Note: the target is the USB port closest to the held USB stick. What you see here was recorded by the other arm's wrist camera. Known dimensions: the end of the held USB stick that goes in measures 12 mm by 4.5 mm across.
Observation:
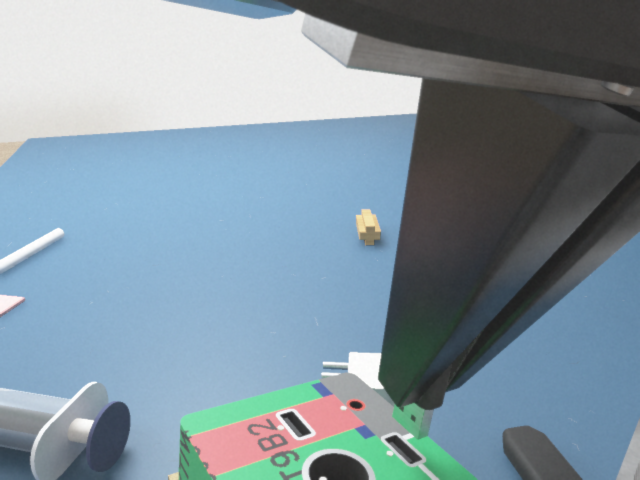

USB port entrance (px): (402, 449)
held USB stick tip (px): (409, 426)
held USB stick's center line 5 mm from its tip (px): (412, 413)
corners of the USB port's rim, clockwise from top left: (383, 439), (395, 434), (423, 459), (410, 464)
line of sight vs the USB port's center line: 53 degrees
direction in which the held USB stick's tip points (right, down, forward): [-0.13, 0.94, 0.31]
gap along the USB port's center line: 7.5 mm
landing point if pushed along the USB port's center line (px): (405, 446)
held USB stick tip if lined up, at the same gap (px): (406, 428)
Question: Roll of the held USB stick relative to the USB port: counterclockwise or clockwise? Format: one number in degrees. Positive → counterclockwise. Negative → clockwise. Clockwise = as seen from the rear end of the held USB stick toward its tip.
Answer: 0
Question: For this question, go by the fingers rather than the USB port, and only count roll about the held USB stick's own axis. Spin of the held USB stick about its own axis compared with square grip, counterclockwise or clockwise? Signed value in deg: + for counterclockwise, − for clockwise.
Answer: 0
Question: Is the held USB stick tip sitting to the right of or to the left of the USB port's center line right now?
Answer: right
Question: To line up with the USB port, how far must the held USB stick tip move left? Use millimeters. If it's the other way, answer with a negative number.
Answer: 0.6
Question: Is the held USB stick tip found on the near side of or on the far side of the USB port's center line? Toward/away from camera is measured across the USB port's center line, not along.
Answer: far side
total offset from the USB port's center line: 1.6 mm
